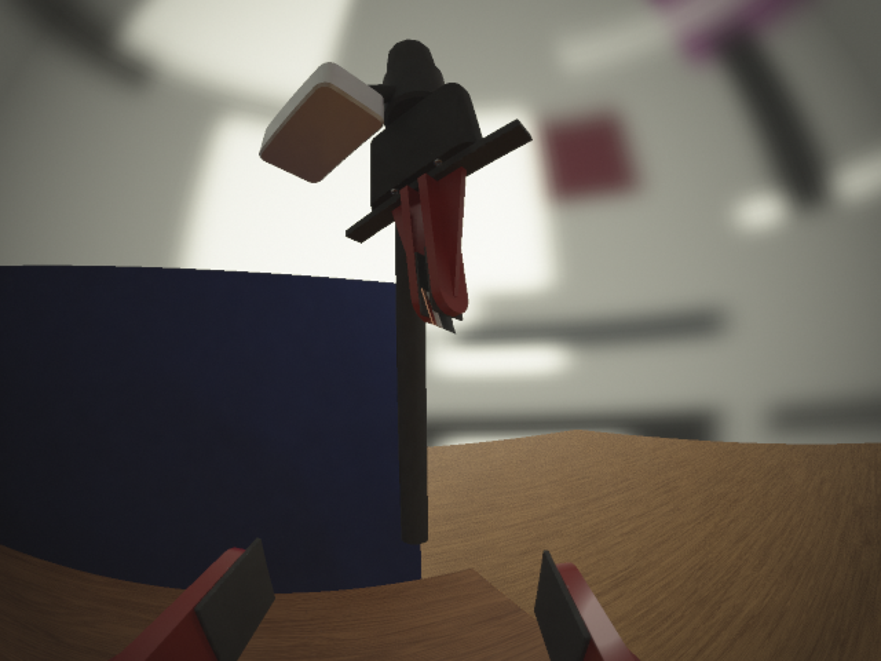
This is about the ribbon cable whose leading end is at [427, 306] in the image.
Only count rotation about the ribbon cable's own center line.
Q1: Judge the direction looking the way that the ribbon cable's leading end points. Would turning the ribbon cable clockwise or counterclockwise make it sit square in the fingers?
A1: Counterclockwise
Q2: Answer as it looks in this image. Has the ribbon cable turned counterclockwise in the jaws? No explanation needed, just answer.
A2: Yes
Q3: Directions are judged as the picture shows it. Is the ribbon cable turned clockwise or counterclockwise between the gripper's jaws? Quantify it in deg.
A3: Counterclockwise, 8 degrees
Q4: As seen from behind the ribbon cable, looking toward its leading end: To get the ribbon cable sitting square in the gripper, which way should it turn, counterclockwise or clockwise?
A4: Counterclockwise
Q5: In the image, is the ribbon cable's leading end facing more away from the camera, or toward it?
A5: Toward
